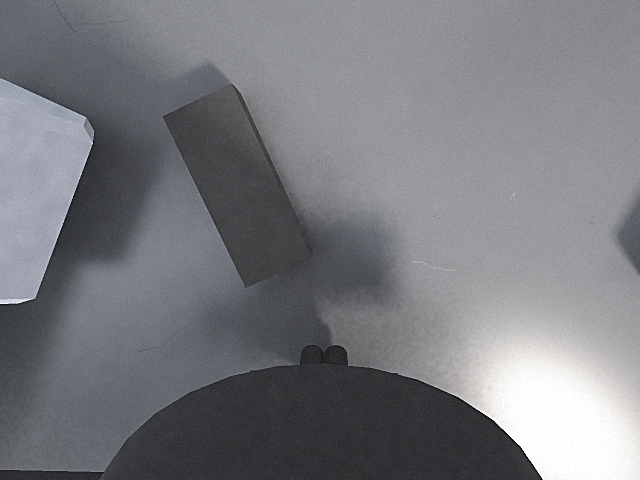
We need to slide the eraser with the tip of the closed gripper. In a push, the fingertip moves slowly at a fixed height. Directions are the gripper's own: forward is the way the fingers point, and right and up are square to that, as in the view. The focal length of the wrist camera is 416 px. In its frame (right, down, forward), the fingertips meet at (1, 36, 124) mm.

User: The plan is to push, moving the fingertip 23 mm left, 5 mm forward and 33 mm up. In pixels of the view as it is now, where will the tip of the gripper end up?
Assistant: (246, 249)

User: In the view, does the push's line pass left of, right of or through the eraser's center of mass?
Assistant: Left of it

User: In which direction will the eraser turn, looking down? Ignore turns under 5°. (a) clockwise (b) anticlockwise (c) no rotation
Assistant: a

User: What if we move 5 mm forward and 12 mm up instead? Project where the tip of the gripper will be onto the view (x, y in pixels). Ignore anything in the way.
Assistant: (323, 316)

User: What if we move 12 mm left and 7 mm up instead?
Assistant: (284, 339)
